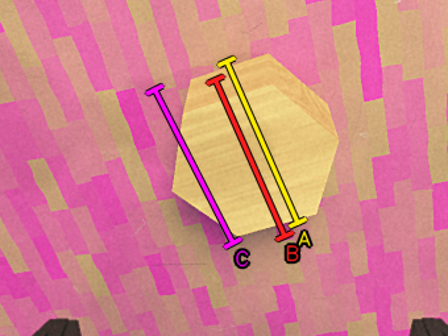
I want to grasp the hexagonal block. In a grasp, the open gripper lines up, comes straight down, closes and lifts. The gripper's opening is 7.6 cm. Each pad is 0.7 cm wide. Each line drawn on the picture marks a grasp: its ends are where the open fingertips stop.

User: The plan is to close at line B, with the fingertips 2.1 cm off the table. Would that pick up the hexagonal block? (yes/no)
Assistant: yes
